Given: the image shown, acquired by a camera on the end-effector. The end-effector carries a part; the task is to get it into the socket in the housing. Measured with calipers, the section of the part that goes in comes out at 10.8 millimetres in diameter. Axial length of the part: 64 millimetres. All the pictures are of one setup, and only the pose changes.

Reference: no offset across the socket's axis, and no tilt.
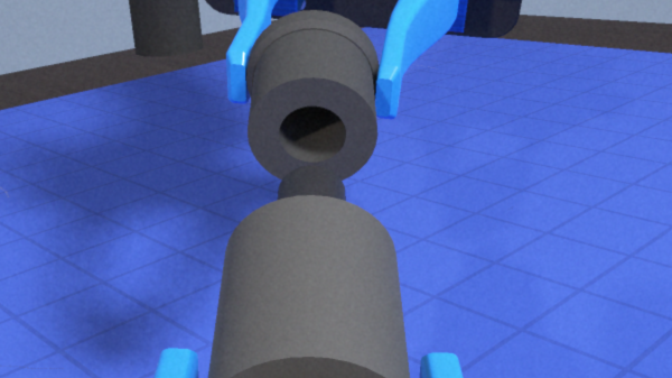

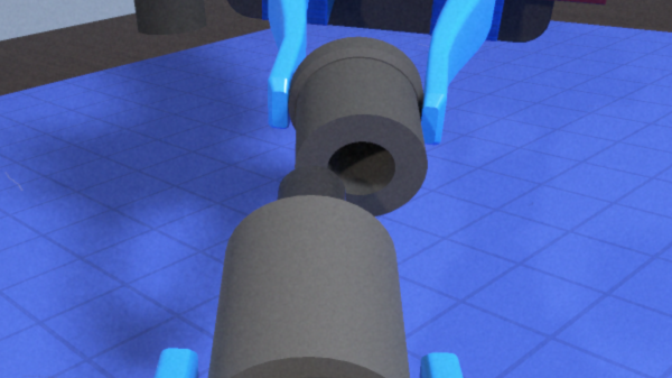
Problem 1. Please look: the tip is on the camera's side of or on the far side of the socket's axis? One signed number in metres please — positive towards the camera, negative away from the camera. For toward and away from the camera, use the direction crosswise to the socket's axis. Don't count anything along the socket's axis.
0.004

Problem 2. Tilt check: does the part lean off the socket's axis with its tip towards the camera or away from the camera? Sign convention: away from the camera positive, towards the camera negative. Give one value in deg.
2

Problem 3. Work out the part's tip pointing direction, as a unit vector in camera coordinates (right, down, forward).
[0.00, -0.58, 0.81]

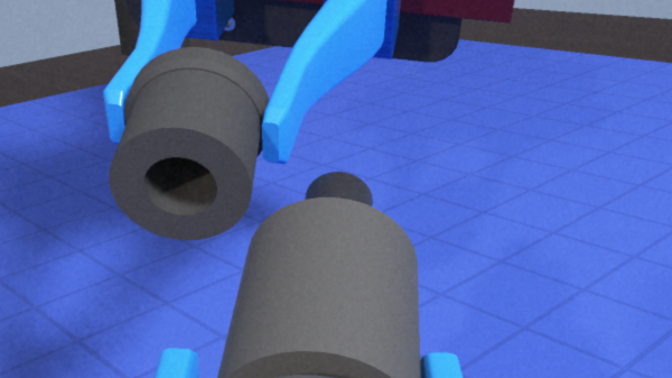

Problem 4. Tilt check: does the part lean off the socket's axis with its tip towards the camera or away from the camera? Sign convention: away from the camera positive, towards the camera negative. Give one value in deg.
2

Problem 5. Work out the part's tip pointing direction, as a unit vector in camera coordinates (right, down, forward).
[0.08, -0.56, 0.83]

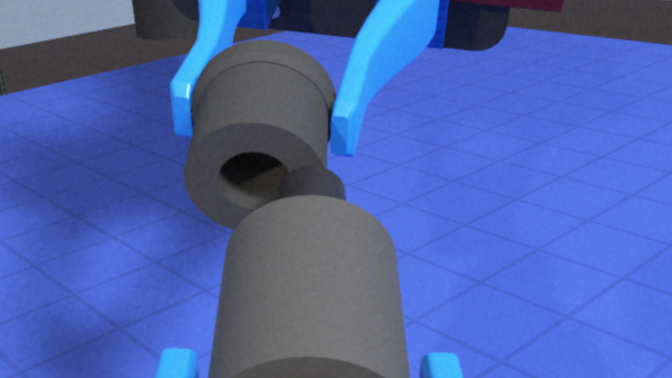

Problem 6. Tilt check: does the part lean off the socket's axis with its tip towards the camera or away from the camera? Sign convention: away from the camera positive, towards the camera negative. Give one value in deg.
2

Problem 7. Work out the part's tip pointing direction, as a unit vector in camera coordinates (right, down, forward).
[0.00, -0.58, 0.81]
